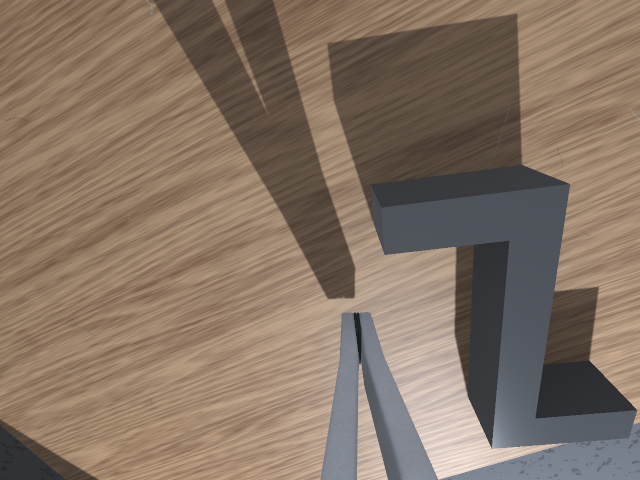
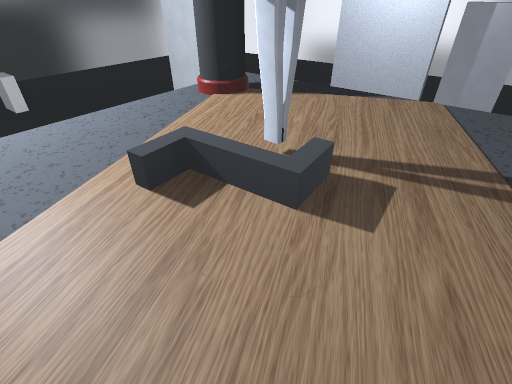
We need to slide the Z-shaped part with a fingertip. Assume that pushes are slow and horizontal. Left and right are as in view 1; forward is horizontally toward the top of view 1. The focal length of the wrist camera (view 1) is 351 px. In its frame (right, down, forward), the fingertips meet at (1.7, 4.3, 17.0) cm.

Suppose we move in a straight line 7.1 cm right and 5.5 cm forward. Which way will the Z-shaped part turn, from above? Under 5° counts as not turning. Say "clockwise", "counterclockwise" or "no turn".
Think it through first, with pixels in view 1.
The push goes from (356, 328) to (531, 223).
In view 1, it goes mostly right.
The center of mass is at (505, 317). Projected to the push's height, it's at (502, 312).
The push's line passes above the center of mass.
Pushing right, above the center of mass, turns it clockwise.
Answer: clockwise
